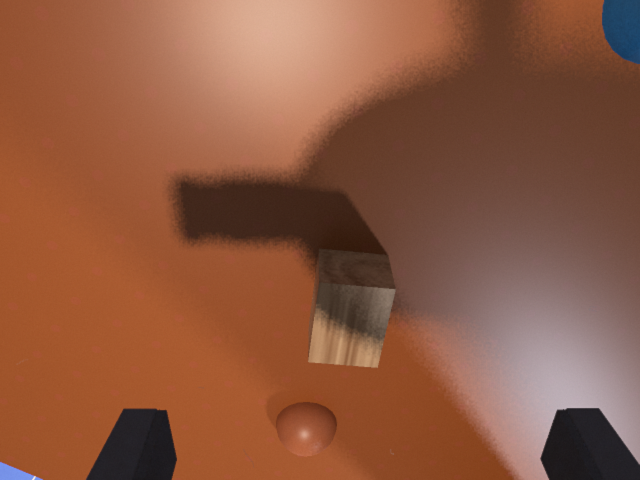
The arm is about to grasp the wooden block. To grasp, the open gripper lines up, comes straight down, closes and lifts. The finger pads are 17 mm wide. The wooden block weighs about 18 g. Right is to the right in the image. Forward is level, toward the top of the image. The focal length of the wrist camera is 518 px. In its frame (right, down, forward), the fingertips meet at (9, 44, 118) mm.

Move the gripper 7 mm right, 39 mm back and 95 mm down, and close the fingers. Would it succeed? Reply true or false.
true
